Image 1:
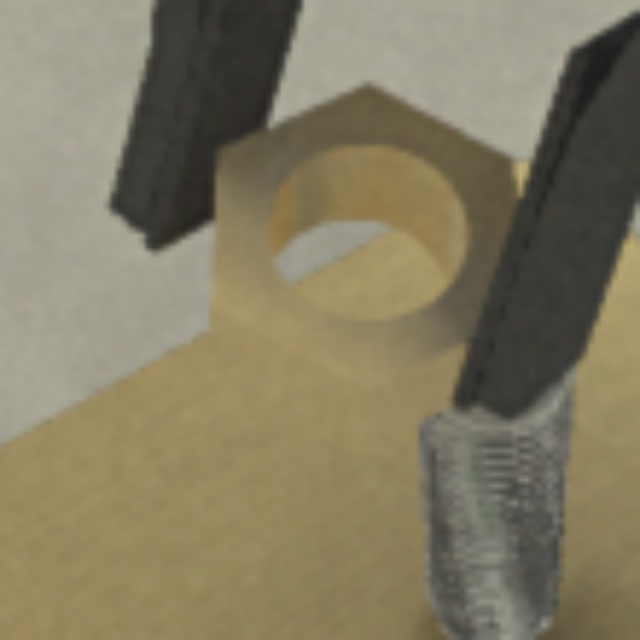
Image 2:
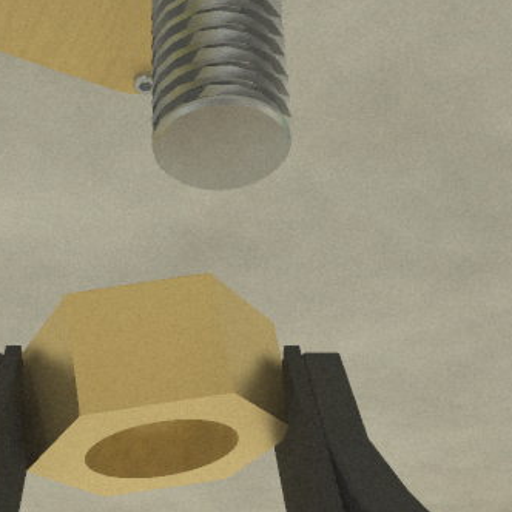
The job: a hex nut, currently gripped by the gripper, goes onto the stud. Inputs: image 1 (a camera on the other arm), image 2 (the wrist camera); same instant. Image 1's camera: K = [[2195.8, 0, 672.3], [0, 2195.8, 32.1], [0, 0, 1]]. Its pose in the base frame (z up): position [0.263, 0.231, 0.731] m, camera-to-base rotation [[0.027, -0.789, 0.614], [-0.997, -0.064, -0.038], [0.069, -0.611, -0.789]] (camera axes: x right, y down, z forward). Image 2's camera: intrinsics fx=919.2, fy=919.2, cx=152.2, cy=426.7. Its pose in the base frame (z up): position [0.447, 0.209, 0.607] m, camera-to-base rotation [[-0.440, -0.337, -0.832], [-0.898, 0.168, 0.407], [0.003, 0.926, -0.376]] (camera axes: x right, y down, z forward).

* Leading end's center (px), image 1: x=356, y=302
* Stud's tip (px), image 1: x=495, y=360
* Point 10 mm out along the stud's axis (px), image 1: x=496, y=307
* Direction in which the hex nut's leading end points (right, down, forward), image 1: [-0.19, 0.55, 0.81]
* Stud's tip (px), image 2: x=221, y=150
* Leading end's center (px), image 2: x=144, y=340
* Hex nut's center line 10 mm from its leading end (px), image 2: x=157, y=420
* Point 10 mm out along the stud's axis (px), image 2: x=224, y=226
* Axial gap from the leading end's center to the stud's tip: 1.84 cm
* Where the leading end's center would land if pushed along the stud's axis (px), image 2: x=144, y=204
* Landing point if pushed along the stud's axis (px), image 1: x=365, y=400

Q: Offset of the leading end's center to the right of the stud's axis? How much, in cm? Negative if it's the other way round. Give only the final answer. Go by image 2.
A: -0.90

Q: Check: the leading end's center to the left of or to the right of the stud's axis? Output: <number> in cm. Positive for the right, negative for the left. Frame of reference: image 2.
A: -0.90

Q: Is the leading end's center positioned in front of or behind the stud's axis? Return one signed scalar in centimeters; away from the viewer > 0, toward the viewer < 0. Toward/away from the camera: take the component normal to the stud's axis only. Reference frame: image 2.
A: 0.97

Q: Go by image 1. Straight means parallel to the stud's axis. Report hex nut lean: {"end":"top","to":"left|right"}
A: {"end":"top","to":"right"}

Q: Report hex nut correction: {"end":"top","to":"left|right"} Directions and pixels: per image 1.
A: {"end":"top","to":"left"}
